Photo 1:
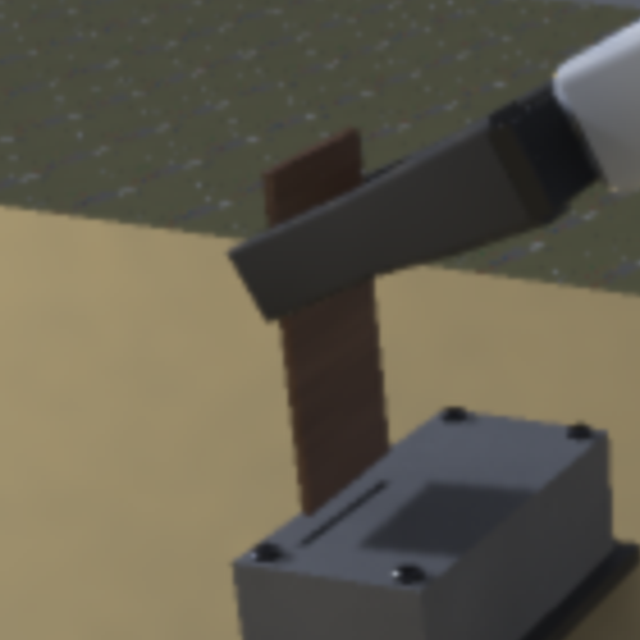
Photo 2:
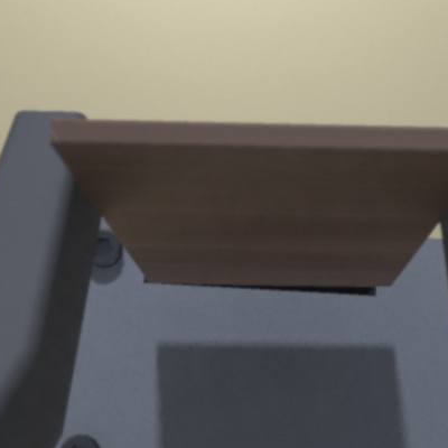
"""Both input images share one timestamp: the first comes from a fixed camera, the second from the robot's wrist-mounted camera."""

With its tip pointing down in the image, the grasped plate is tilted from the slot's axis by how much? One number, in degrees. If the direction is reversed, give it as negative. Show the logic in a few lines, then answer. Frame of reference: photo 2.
Tip at (271, 278)
50 mm back along its center line: (272, 206)
If it were straight, that would be at (272, 206)
The difference has a component of 0.0 px down in the image
At about 8.24 px/mm, that's 0.0 / 8.24 = 0.0 mm
Its upper end leans asin(0.0 / 50) = 0° that way
Final answer: 0
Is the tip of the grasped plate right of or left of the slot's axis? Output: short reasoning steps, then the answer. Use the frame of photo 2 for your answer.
Tip at (271, 278), slot at (260, 281)
Gap along the axis ≈ 6.7 mm
Pushed straight in, it lands at (270, 284)
Its miss has a component of 10.2 px right
Scale that way ≈ 5.74 px/mm
Offset = 10.2 / 5.74 = 1.8 mm
Final answer: Right
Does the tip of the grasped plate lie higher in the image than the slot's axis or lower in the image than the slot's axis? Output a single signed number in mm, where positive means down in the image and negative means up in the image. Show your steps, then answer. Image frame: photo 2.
Tip at (271, 278), slot at (260, 281)
Gap along the axis ≈ 6.7 mm
Pushed straight in, it lands at (270, 284)
Its miss has a component of 2.8 px down in the image
Scale that way ≈ 5.7 px/mm
Offset = 2.8 / 5.7 = 0.5 mm
Final answer: 0.5
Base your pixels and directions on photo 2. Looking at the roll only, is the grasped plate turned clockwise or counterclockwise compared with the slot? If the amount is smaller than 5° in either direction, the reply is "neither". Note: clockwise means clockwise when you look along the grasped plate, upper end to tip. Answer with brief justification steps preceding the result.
Across its tip, its midline runs from (150, 276) to (390, 279)
Matched to the slot, that would run from (150, 271) to (390, 285)
So it's rolled about 2° counterclockwise
Final answer: neither
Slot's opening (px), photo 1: (345, 512)
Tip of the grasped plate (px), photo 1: (347, 483)
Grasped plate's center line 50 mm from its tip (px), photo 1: (325, 270)
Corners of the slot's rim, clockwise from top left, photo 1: (294, 545), (381, 480), (392, 482), (306, 547)
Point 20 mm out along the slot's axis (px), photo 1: (336, 431)
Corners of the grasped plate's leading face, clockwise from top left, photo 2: (150, 269), (390, 272), (390, 287), (149, 283)
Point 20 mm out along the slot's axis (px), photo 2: (259, 260)
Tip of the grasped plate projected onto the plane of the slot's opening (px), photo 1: (350, 510)
